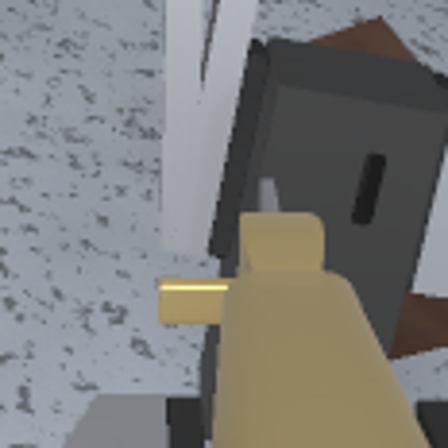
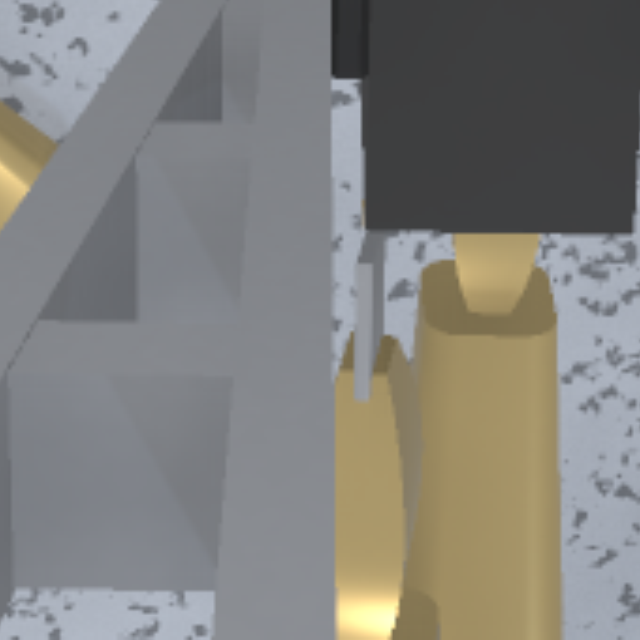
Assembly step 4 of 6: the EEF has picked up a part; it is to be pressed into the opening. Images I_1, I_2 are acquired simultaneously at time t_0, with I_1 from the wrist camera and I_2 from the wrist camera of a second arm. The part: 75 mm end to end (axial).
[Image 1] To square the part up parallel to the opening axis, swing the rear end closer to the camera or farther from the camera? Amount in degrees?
Farther, 2°
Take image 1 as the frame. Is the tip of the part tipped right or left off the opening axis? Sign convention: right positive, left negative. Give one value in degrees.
-1
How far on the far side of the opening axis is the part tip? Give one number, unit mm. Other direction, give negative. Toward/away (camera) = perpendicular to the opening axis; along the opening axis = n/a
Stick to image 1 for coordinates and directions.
-2.3
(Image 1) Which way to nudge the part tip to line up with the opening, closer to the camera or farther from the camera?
Farther
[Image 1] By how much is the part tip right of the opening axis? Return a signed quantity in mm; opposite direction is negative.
-9.0
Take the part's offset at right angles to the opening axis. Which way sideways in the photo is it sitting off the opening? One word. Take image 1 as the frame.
left
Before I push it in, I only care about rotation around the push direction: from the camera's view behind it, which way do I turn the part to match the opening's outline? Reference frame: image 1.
Clockwise
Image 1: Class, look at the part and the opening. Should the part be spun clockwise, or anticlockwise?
clockwise
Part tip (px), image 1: (266, 211)
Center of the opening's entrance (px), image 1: (368, 189)
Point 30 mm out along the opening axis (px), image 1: (407, 325)
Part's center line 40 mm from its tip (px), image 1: (298, 400)
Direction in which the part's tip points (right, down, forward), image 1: [0.01, -0.36, 0.93]
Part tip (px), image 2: (371, 240)
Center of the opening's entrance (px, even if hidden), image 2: (524, 168)
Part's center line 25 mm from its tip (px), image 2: (363, 585)
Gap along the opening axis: 6.0 mm
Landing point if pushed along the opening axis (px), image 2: (373, 154)
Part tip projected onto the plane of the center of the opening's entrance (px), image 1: (263, 187)
